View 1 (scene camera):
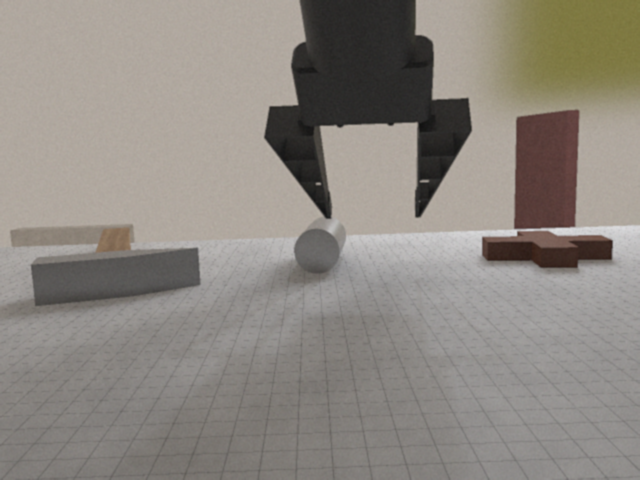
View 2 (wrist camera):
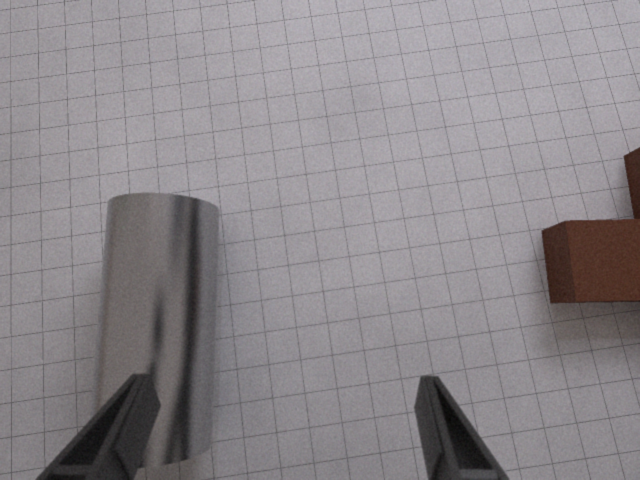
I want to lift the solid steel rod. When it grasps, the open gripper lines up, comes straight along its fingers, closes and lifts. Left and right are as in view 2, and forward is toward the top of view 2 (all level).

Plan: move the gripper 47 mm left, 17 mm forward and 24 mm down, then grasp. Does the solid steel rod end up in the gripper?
Yes.

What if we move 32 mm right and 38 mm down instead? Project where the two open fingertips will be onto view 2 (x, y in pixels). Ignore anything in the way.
(289, 372) and (485, 373)

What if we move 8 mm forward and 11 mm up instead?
(140, 363) and (425, 365)

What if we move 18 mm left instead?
(87, 390) and (347, 392)

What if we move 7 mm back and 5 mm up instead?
(146, 423) and (422, 425)

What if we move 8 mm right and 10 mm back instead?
(185, 431) and (450, 434)

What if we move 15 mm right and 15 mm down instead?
(225, 381) and (455, 383)

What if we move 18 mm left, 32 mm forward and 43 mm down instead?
(159, 283) and (341, 284)
